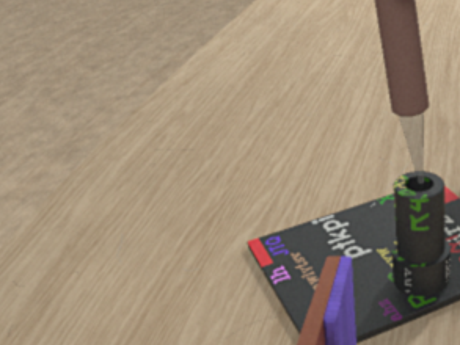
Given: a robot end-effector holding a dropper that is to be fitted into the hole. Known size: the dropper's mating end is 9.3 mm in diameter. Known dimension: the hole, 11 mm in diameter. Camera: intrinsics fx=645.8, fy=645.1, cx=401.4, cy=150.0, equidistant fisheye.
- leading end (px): (421, 182)
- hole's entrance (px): (419, 183)
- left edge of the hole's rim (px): (403, 184)
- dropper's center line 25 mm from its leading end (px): (412, 119)
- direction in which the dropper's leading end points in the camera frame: [0.14, 0.89, 0.44]
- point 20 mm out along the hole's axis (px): (417, 134)

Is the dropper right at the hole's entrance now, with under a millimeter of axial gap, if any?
yes
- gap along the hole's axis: 0.3 mm
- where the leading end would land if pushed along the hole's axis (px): (421, 183)
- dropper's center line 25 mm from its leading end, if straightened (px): (419, 120)

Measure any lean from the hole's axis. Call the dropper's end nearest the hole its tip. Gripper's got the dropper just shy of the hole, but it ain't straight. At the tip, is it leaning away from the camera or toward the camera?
Toward

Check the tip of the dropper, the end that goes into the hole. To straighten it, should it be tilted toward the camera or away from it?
Away from it

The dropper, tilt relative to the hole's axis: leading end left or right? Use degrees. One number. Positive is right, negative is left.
6

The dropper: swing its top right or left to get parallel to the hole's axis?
right
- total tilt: 6°
